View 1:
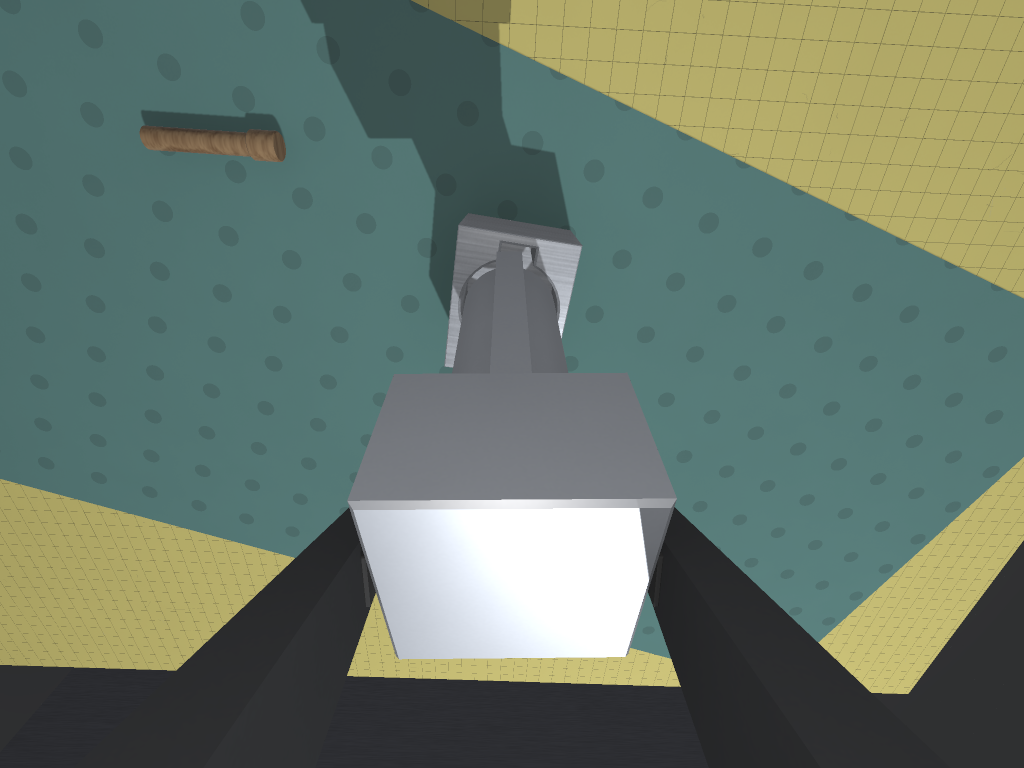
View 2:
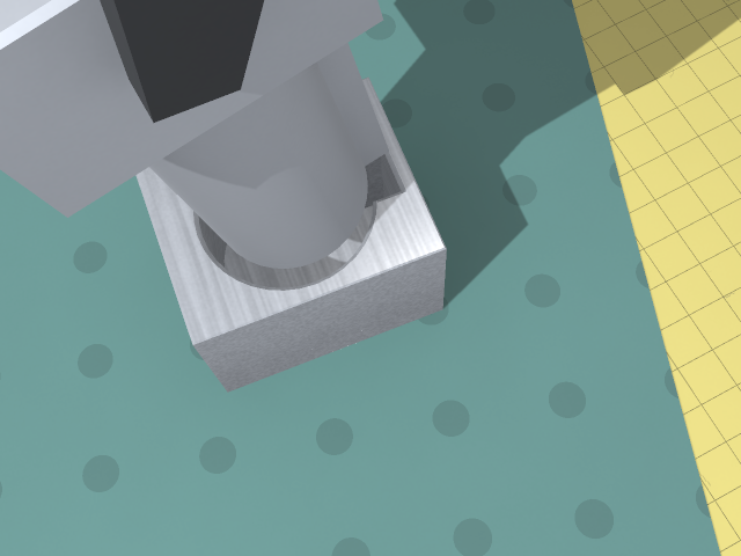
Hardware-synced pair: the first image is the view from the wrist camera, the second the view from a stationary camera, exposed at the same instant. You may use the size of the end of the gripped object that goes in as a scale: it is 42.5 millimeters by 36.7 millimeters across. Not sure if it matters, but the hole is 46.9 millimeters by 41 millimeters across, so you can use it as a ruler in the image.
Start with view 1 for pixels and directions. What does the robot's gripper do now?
Tilt the gripped object's back end 8.4° nearer to the camera, pivoting on its tip. Twist it 9.0° clockwise, as seen from its back end. Shift the gripped object 2 mm further from the camera. Then guide it straight in.

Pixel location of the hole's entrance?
x=508, y=310

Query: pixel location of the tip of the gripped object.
x=509, y=308

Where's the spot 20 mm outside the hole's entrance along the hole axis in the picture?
x=508, y=325

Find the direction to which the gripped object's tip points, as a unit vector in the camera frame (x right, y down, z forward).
[-0.01, -0.57, 0.82]

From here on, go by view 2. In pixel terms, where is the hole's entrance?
x=284, y=203

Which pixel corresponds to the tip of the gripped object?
x=289, y=193

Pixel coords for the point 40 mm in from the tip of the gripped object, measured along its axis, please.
x=238, y=119

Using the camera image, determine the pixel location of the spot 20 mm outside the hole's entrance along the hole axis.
x=272, y=163

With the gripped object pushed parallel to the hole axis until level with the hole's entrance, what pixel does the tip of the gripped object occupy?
x=292, y=201

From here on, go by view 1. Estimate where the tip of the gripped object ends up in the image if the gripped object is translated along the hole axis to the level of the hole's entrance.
x=509, y=305
